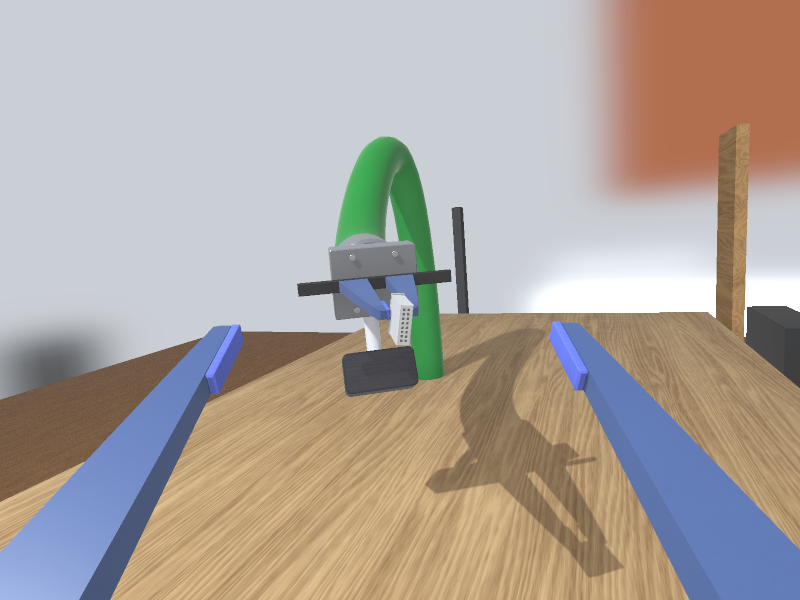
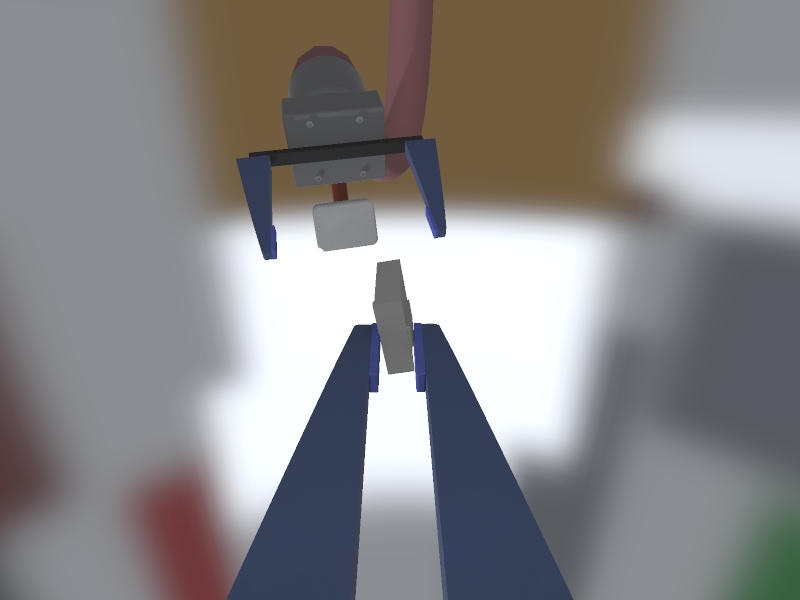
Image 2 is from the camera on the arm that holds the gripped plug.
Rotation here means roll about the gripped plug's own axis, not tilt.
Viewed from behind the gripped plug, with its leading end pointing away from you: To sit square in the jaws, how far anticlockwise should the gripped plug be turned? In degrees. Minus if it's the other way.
-9
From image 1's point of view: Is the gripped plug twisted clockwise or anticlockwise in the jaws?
clockwise
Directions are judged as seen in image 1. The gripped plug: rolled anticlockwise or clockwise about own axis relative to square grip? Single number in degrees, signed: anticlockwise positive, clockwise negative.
-9
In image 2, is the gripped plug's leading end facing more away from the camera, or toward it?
away
